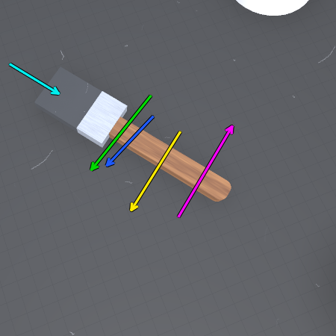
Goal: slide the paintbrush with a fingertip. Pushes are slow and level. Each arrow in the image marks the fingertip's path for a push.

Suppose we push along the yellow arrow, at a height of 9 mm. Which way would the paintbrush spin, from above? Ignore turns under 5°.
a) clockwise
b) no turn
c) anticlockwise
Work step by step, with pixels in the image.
The push goes from (180, 132) to (131, 210).
In the image, it goes mostly down.
The center of mass is at (118, 129).
The push's line passes right of the center of mass.
Pushing down, right of the center of mass, turns it clockwise.
Answer: a
